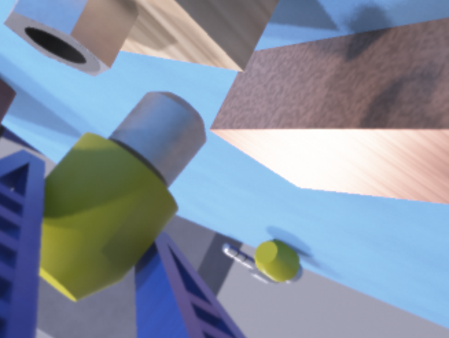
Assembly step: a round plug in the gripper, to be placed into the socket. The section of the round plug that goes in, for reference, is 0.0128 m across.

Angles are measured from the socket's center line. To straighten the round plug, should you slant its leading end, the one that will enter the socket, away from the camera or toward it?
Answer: toward

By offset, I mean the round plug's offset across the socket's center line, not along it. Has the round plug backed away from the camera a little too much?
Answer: No

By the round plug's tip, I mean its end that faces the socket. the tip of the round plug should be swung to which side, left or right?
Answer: left

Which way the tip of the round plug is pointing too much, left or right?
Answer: It points too much to the right.

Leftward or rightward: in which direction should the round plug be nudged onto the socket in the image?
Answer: Leftward
